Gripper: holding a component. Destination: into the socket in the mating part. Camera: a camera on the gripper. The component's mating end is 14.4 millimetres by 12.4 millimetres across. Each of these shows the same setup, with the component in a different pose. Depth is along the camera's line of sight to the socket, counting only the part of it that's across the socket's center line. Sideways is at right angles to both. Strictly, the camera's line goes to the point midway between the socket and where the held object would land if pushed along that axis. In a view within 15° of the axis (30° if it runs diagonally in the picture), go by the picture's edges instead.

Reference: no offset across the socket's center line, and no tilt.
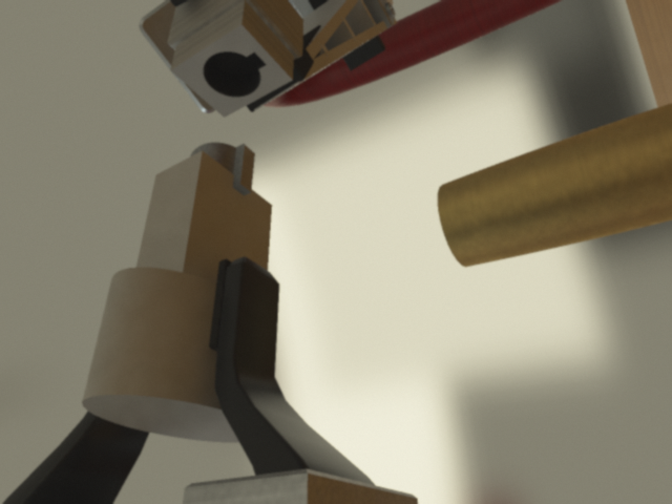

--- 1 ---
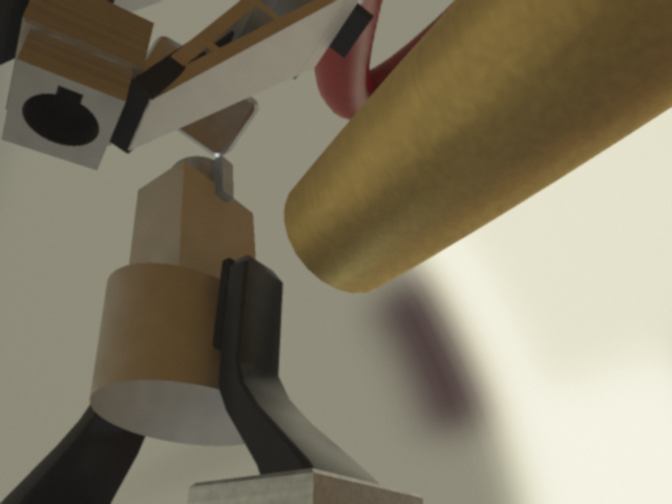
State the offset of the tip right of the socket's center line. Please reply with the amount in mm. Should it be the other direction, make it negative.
27.4

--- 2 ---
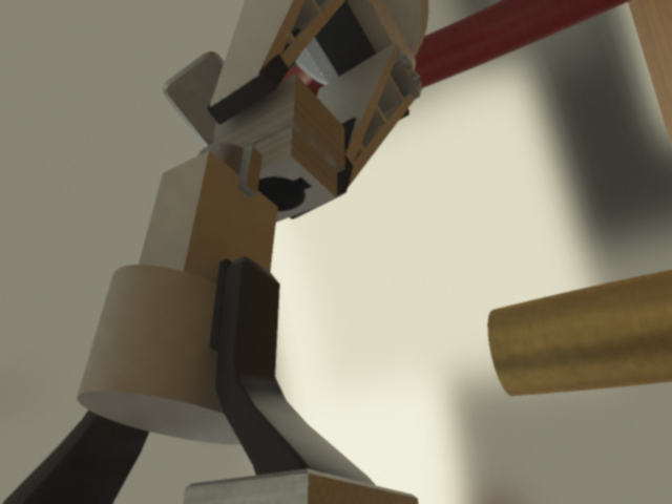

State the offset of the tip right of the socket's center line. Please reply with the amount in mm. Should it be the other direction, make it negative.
-11.3

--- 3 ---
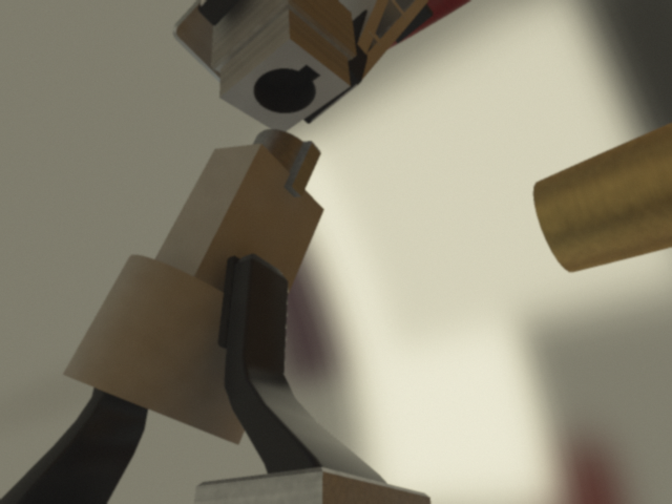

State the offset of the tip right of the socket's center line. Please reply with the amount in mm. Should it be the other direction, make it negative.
-0.1

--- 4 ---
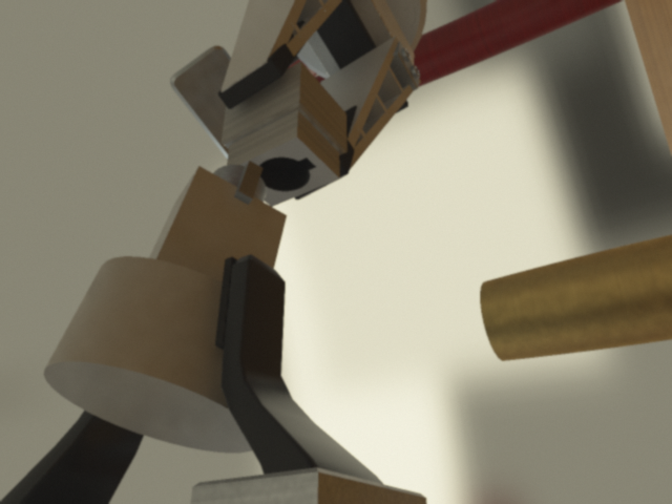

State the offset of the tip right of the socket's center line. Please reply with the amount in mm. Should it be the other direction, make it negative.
-10.0

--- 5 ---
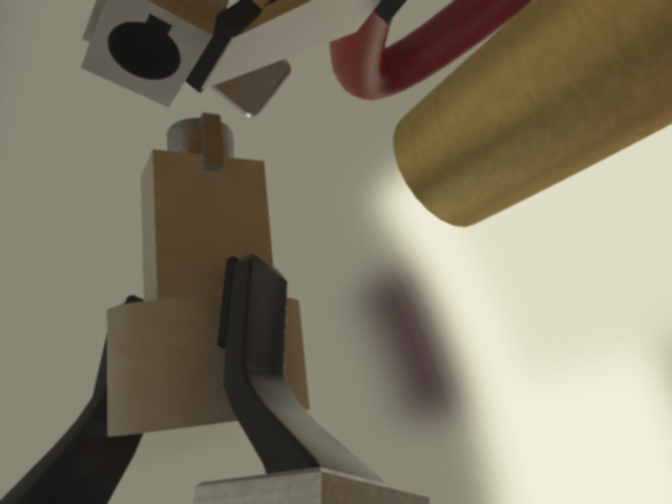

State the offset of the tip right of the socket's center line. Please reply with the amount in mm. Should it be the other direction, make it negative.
12.9

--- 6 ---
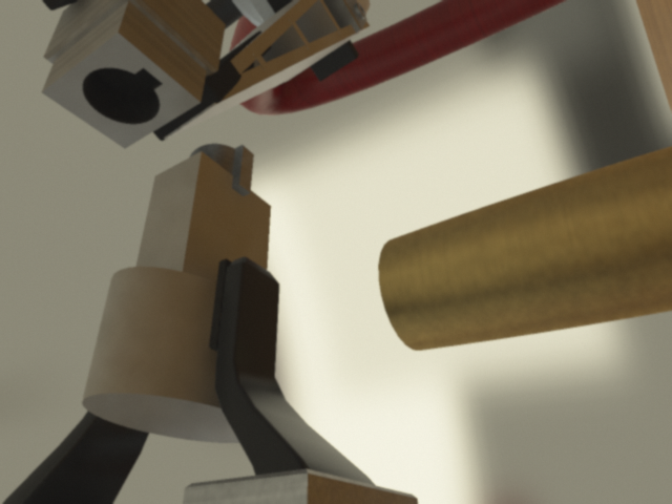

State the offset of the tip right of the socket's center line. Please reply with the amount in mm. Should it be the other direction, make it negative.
20.2

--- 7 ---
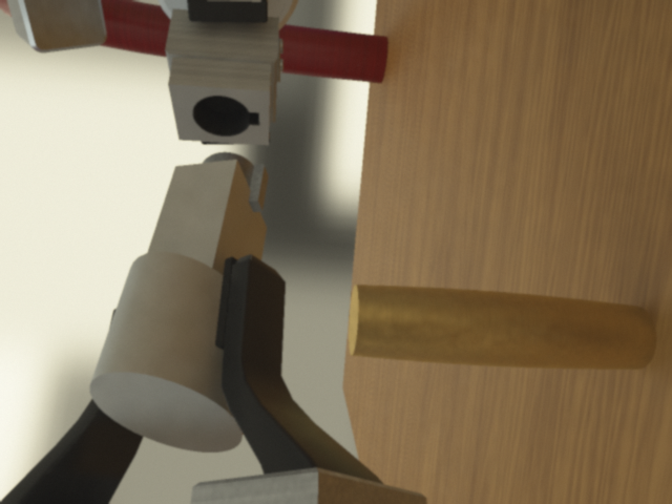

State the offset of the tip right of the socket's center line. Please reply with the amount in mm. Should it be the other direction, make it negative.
2.9
